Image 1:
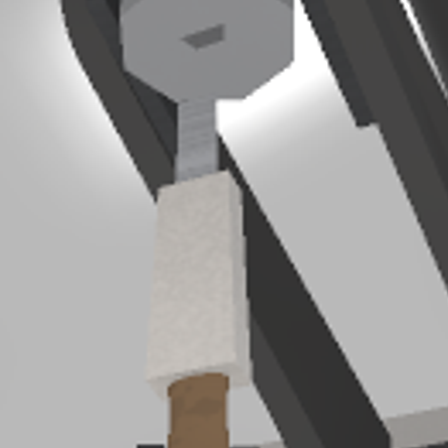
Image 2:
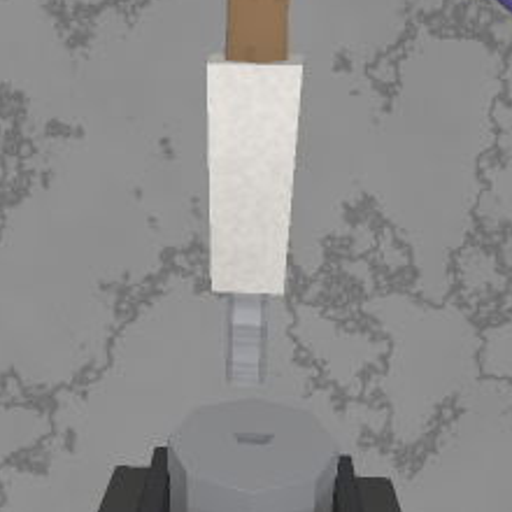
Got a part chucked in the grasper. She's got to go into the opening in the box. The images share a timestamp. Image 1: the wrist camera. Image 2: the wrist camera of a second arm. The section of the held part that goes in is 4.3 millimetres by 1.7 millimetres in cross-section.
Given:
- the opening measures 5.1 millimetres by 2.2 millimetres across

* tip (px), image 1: [200, 103]
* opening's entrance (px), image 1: [206, 37]
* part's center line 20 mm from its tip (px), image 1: [199, 257]
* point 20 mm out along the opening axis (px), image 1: [205, 183]
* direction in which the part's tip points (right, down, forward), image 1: [0.07, -0.81, 0.59]
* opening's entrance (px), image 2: [253, 438]
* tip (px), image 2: [245, 383]
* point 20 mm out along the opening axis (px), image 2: [259, 276]
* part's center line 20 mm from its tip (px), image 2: [250, 207]
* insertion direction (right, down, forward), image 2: [0.01, 0.86, 0.52]
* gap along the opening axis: 7.9 mm
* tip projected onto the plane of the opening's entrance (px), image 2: [243, 444]
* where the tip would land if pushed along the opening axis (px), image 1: [201, 49]
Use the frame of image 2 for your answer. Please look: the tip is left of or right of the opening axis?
left
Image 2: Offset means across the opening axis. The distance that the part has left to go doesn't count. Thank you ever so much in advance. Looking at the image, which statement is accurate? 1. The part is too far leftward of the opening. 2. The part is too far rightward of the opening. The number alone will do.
1
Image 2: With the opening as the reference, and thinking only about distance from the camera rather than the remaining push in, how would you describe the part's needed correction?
Further from the camera
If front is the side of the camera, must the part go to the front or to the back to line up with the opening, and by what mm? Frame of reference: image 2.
To the back, 1.2 mm.
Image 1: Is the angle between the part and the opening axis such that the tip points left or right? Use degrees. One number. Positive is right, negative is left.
0
